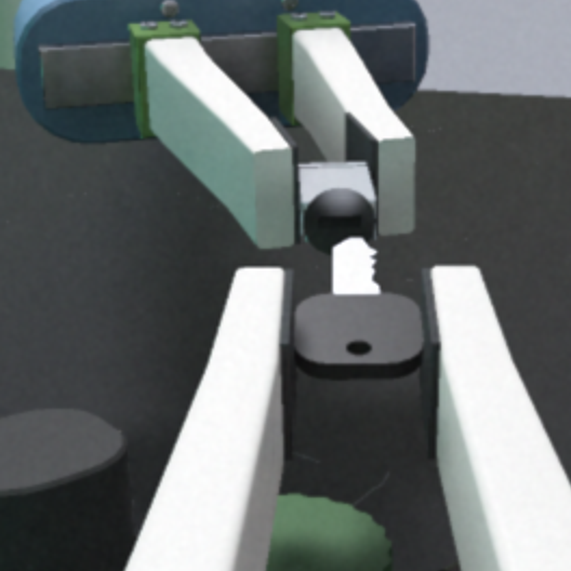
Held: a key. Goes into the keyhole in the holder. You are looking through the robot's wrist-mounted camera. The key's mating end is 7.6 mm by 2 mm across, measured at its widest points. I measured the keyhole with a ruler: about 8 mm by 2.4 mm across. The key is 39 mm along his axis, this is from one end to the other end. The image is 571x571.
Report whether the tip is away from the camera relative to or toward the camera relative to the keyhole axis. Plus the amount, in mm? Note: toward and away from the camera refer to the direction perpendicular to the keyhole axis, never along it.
0 mm

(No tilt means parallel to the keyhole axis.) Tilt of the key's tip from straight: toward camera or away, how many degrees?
Toward, 6°

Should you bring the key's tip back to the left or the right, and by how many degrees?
The left, 5°
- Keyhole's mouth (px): (339, 222)
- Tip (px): (355, 244)
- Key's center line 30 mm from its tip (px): (358, 339)
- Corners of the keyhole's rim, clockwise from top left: (317, 216), (360, 215), (361, 227), (317, 229)
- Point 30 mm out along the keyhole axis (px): (350, 288)
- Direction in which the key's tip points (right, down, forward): [-0.01, -0.47, 0.88]
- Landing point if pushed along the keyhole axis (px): (351, 222)
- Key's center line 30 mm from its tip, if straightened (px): (370, 318)
